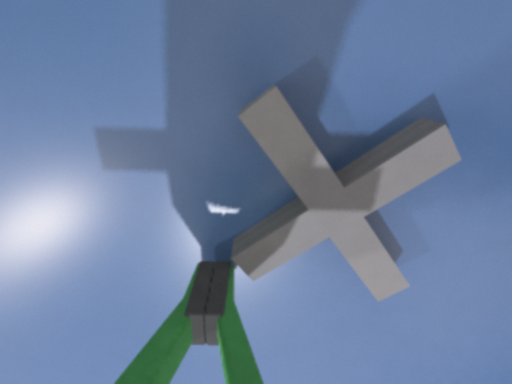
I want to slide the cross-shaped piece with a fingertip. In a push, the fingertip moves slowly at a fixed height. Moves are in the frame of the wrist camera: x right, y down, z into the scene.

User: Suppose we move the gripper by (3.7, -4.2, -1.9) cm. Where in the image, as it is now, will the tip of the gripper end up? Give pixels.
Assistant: (279, 207)

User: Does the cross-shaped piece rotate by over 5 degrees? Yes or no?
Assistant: Yes
